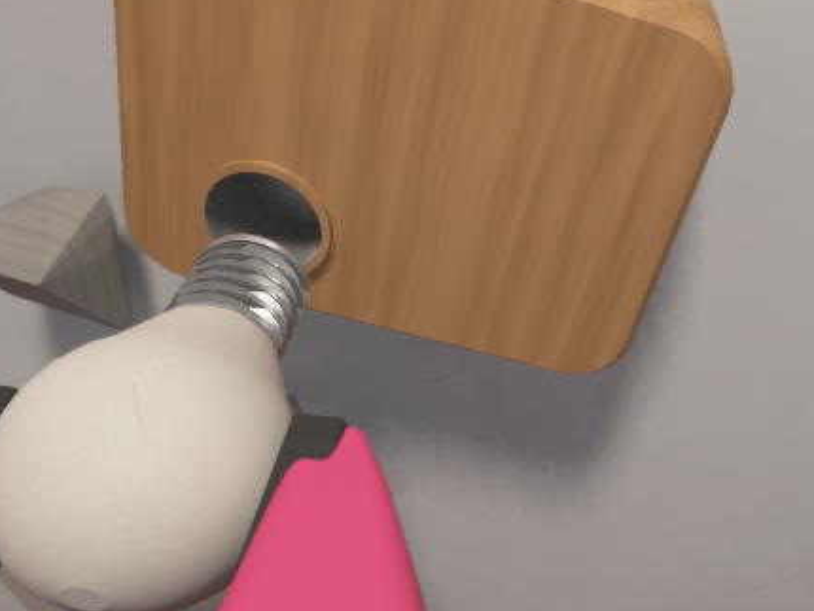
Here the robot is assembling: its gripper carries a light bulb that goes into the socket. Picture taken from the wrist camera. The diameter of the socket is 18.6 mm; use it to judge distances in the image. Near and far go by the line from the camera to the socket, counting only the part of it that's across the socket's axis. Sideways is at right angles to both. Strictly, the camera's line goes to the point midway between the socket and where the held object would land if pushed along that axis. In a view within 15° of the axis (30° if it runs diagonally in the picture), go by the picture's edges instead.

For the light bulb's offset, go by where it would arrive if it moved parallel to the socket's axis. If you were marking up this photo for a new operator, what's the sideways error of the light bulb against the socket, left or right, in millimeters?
Right, 4 mm
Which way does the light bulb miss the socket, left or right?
right
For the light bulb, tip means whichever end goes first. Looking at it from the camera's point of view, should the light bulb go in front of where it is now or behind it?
front
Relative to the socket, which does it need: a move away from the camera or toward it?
toward
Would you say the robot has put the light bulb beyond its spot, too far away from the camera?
Yes
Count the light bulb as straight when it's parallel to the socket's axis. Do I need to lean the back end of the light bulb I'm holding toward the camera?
Yes.
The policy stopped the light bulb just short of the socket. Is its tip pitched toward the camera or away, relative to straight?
Its tip is pitched toward the camera.
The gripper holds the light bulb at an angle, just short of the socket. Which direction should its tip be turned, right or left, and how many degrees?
Right, 5 degrees
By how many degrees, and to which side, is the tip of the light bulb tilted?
5° to the left
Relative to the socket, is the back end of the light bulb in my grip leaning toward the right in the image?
Yes
